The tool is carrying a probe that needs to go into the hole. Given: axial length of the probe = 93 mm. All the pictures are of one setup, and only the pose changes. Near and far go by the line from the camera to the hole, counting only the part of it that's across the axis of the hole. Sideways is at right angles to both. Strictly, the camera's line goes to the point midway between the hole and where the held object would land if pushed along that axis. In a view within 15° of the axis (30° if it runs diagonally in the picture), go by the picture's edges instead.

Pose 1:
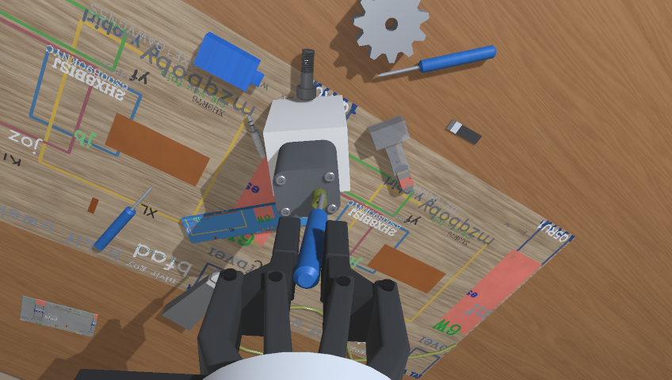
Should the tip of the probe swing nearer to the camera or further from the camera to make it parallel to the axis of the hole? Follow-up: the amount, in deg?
Nearer, 11°

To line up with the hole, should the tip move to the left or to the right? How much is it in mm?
Left, 2.2 mm

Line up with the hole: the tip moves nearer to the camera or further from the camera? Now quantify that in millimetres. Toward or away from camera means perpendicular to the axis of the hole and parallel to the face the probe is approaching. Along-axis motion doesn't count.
Further, 7.8 mm

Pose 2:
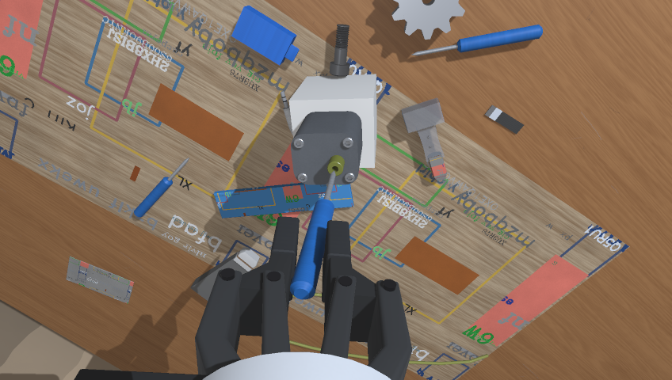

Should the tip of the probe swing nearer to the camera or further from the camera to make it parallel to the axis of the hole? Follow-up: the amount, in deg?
Further, 4°

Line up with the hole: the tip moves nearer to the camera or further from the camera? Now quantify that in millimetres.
Further, 1.4 mm

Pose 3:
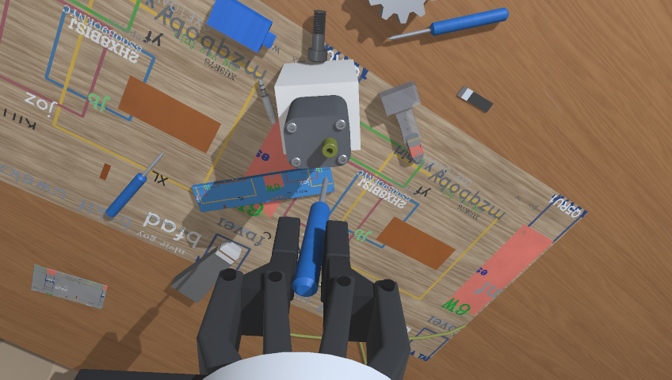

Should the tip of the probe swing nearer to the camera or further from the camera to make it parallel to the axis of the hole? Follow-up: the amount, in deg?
Nearer, 1°

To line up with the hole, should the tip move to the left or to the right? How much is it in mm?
Right, 1.7 mm

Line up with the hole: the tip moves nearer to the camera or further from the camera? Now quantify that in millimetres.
Nearer, 9.3 mm

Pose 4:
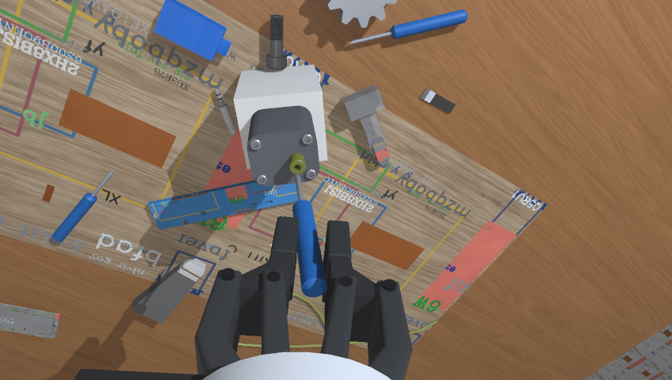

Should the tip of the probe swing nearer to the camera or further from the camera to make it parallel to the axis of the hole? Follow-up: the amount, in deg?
0°

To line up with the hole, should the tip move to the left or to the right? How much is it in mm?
Right, 0.6 mm

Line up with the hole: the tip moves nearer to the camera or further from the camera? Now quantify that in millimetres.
Nearer, 3.4 mm

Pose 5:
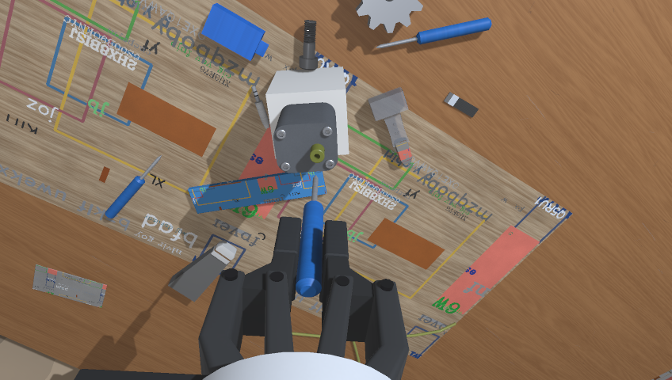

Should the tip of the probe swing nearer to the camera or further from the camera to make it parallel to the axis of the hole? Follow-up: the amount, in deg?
0°

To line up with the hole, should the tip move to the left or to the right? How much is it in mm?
0.0 mm

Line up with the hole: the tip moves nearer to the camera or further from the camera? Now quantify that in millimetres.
0.0 mm

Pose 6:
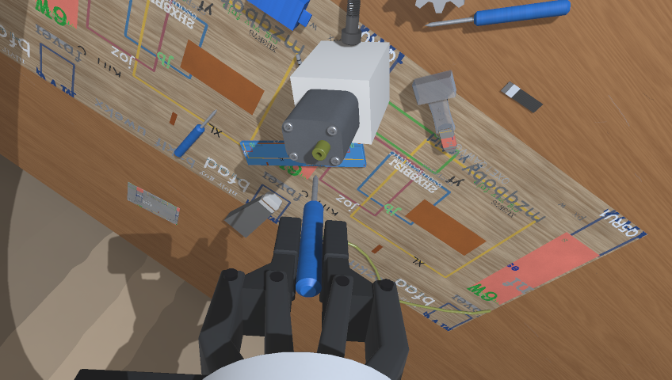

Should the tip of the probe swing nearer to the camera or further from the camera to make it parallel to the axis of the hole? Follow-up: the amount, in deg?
Nearer, 18°

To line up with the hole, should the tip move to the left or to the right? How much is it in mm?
Left, 4.3 mm

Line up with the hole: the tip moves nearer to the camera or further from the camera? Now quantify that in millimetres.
Further, 5.6 mm

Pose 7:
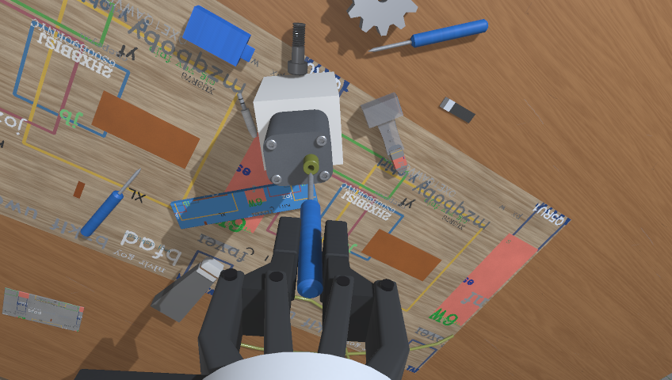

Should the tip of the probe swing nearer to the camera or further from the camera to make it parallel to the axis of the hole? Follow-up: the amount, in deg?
Further, 2°

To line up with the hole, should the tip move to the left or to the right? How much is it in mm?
Right, 0.1 mm

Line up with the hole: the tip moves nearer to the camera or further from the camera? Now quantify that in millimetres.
Nearer, 1.0 mm

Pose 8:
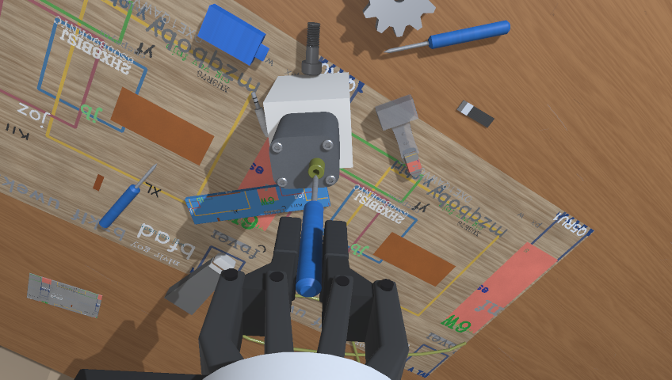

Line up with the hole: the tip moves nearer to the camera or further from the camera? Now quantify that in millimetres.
Nearer, 1.6 mm
